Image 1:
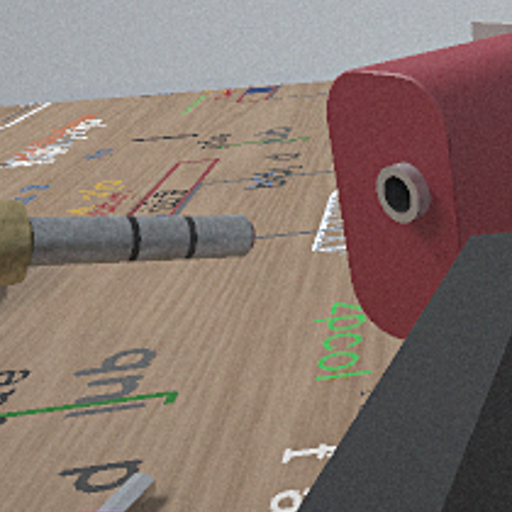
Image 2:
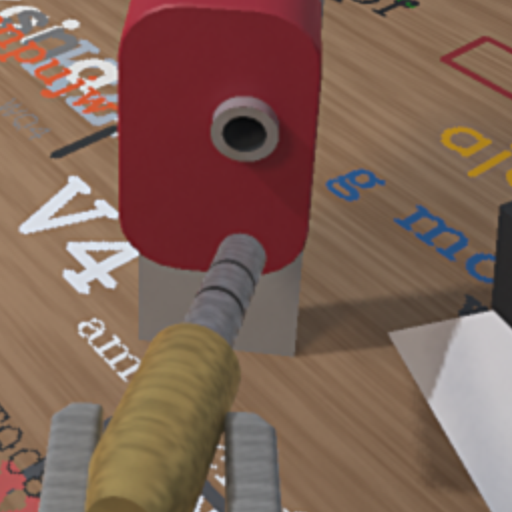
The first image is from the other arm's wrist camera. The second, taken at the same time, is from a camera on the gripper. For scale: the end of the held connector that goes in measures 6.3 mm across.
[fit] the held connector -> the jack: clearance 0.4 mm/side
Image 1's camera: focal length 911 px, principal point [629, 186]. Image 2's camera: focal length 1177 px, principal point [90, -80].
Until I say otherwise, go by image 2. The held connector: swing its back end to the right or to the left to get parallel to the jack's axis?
right

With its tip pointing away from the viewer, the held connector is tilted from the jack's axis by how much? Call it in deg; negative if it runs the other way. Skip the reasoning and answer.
16

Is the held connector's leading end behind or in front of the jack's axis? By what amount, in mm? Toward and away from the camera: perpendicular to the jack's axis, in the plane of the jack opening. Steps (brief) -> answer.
Image 2: tip at [243, 252], jack at [244, 134]
Image 1: tip at [248, 235], jack at [397, 194]
Let g be the gap along the axis, d the offset away from image 2's camera, and s the offset to the right in image 2
s ≈ 1.1 mm
In image 2 it looks 15.8 mm out along the axis: 0.59 g + 0.8 d = 15.8
In image 1 it looks -2.4 mm across the axis (down is positive): 0.92 d + 0.4 s = -2.4
Solving: g = 31.0 mm, d = -3.1 mm
So: in front, 3.1 mm
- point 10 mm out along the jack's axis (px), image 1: [353, 211]
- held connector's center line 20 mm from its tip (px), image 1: [103, 239]
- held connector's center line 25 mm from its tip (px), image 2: [202, 345]
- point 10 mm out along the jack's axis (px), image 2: [241, 173]
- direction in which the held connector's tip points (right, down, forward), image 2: [0.31, -0.16, 0.94]
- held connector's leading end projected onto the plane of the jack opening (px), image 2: [252, 119]
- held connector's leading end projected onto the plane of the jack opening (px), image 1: [399, 179]

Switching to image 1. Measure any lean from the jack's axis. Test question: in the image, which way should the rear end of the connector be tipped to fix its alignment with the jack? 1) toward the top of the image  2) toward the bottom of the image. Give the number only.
2
